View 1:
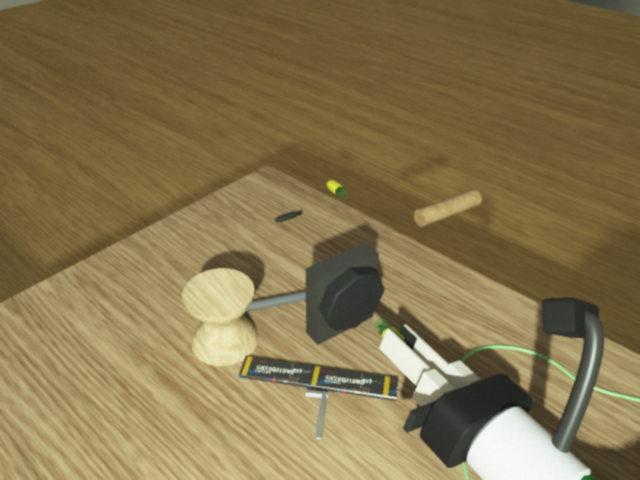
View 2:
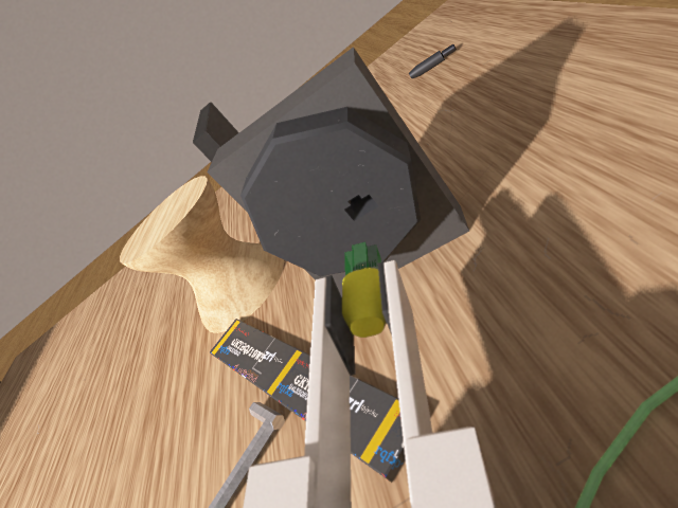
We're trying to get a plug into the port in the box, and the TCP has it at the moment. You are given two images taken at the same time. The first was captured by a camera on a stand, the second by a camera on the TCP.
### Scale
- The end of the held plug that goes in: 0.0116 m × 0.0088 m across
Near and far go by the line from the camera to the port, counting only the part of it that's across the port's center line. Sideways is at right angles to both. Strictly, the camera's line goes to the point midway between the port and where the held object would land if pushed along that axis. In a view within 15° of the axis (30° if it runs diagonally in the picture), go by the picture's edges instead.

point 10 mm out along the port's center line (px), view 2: (362,222)
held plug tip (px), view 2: (363,254)

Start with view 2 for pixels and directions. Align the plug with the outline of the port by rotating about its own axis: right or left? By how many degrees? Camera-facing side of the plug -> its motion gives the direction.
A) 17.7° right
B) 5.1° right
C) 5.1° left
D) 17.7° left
D

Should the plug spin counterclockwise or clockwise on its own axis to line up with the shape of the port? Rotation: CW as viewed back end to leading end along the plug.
counterclockwise
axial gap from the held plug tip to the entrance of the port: 25.0 mm
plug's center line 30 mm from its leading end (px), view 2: (366,314)

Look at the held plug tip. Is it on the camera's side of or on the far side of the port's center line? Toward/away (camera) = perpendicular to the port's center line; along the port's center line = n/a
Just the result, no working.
far side

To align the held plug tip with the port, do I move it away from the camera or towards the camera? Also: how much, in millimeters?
towards, 4.1 mm
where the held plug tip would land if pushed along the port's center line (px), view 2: (360,216)
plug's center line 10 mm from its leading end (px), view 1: (384,328)
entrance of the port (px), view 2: (361,208)
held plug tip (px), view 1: (378,322)
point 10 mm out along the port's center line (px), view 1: (371,310)
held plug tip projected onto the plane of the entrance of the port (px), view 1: (362,307)

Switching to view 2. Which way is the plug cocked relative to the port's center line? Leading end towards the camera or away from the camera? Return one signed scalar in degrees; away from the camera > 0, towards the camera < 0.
0.0
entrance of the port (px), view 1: (365,304)
